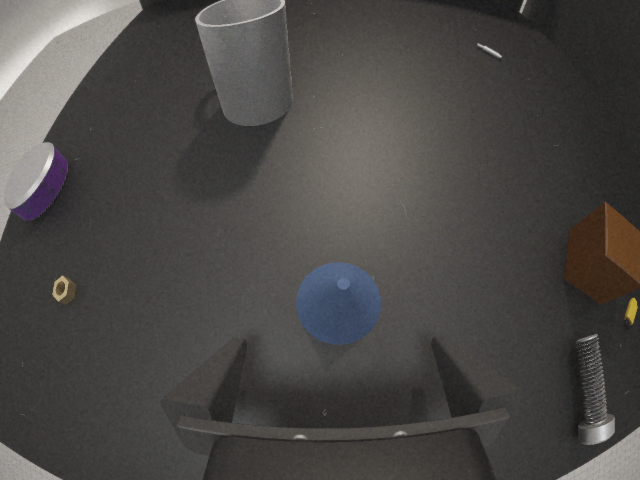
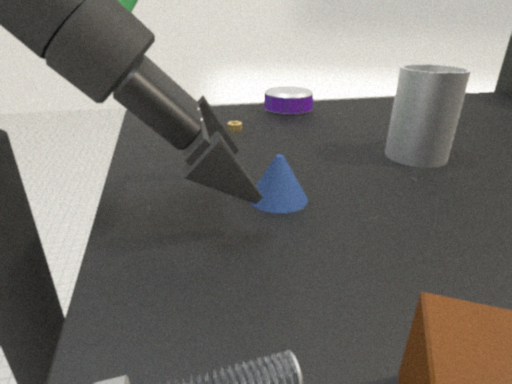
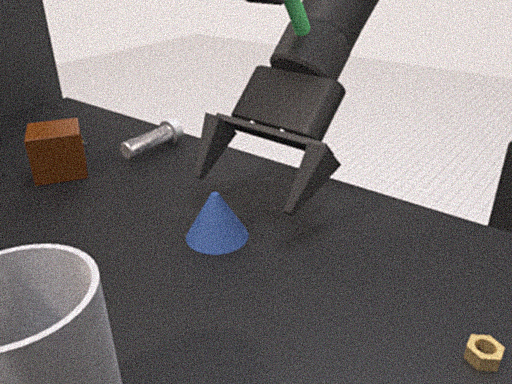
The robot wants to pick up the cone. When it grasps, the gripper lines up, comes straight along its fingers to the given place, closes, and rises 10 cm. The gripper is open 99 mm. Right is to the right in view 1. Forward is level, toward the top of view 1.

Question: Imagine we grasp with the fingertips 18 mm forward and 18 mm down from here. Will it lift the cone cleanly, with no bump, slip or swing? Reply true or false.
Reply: false
